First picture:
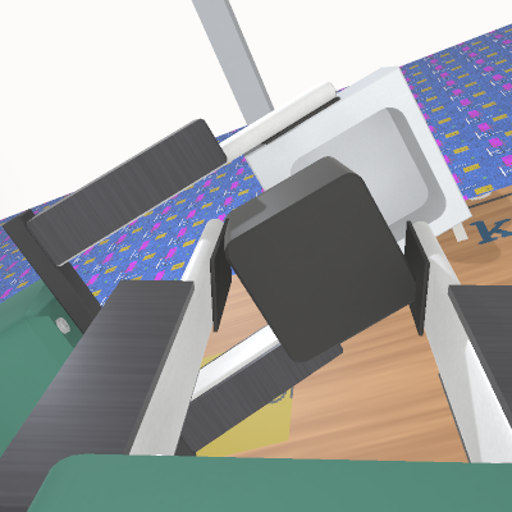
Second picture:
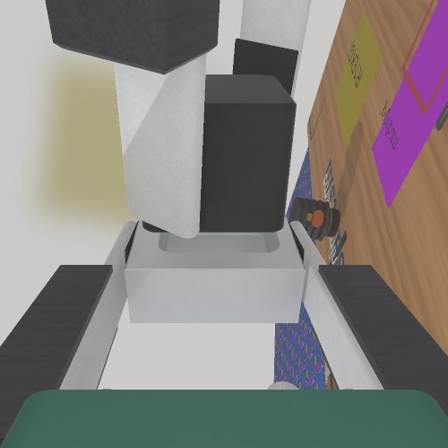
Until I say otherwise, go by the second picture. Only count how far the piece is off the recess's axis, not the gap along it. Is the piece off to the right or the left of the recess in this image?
The left
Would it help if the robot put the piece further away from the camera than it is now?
Yes
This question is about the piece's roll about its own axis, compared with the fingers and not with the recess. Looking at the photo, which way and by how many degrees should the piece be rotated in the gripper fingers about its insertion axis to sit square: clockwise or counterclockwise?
clockwise, 30°
